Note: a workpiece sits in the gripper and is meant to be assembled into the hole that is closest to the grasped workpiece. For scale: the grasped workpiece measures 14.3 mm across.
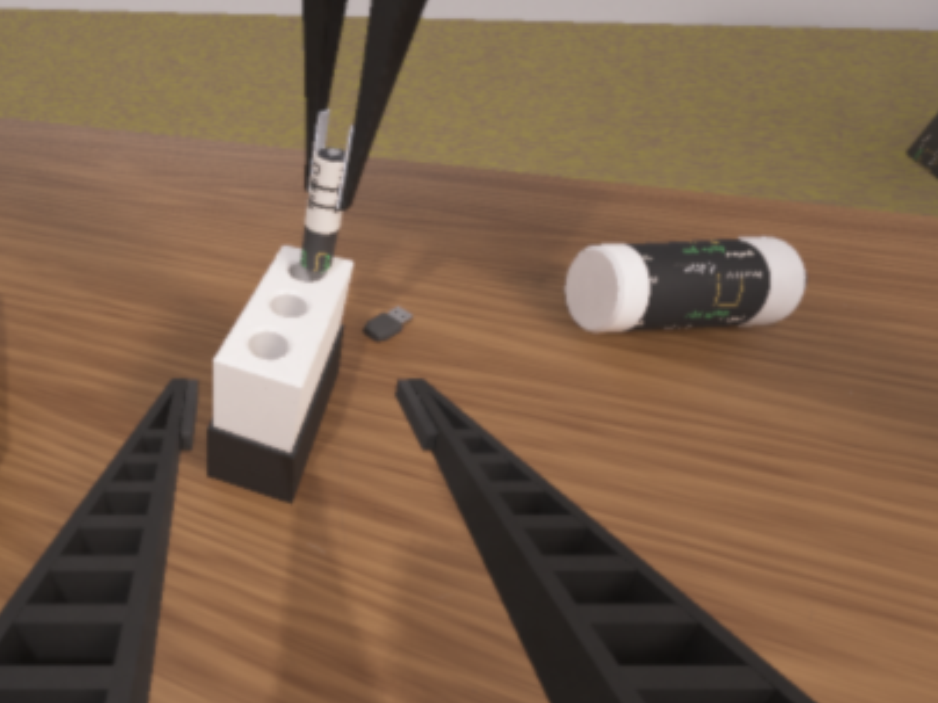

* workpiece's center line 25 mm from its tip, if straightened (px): (324, 213)
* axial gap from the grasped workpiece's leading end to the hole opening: 4 mm
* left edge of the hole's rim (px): (288, 267)
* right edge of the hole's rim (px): (324, 272)
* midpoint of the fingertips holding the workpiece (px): (326, 199)
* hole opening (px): (306, 269)
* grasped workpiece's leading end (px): (316, 263)
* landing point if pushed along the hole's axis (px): (314, 269)
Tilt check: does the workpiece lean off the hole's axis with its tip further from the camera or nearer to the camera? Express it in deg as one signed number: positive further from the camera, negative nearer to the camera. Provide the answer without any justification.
0.0
